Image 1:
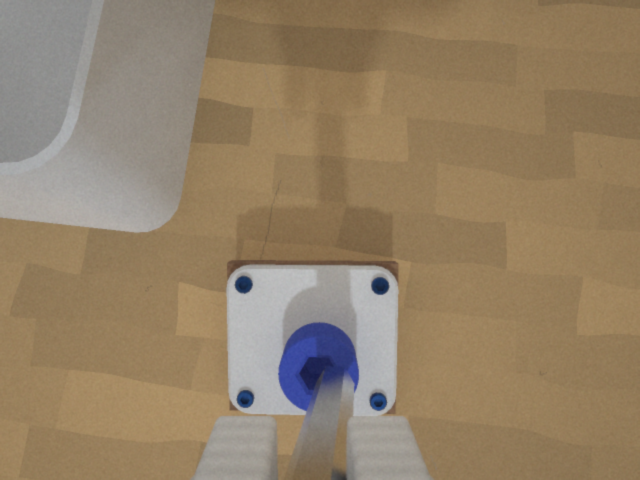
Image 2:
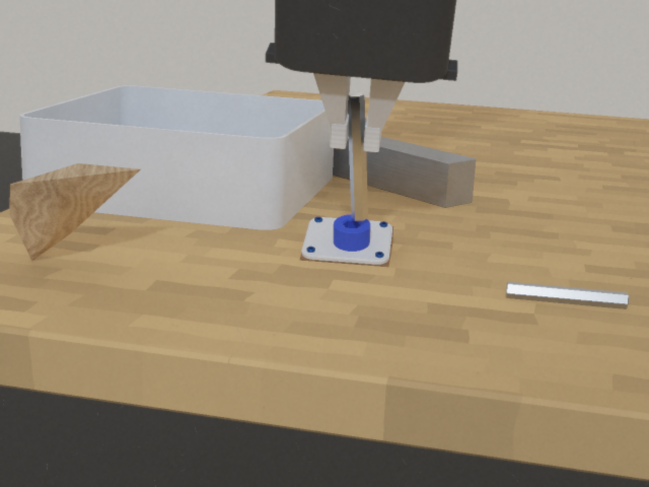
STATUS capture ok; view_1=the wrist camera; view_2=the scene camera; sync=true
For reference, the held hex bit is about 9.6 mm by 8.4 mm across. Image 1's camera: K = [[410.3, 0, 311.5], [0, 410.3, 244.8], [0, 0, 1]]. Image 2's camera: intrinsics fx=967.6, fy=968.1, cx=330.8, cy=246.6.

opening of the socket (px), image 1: (318, 375)
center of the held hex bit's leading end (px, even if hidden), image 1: (335, 382)
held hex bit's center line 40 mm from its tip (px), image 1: (321, 457)
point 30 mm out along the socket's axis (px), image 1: (314, 438)
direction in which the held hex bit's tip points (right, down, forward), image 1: [0.11, 0.03, 0.99]
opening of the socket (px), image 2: (352, 223)
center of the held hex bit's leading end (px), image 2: (359, 218)
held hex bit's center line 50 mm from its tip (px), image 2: (357, 135)
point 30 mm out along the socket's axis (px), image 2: (353, 177)
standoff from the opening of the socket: 4 mm
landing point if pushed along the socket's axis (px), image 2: (359, 224)
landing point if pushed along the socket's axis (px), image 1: (335, 376)

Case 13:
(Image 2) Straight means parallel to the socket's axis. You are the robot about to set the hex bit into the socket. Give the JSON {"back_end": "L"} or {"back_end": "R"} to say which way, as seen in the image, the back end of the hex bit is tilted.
{"back_end": "L"}

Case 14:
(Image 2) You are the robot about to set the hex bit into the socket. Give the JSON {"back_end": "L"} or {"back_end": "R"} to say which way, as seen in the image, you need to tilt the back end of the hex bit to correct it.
{"back_end": "R"}

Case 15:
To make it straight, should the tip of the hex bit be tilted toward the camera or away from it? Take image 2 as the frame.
The tip should be tilted 7° away from the camera.

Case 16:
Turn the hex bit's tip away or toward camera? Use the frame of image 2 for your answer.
away

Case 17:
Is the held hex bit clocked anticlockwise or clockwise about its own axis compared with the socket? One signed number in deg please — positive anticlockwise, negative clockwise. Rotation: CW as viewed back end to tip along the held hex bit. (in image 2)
0

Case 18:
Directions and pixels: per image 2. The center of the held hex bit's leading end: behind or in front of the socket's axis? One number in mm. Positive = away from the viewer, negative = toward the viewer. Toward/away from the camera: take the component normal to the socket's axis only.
-1

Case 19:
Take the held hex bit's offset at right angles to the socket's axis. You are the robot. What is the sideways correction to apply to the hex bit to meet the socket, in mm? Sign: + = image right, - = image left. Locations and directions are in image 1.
-4 mm

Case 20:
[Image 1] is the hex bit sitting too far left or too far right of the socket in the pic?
too far right

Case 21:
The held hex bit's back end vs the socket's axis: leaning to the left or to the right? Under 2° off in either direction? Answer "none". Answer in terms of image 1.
left
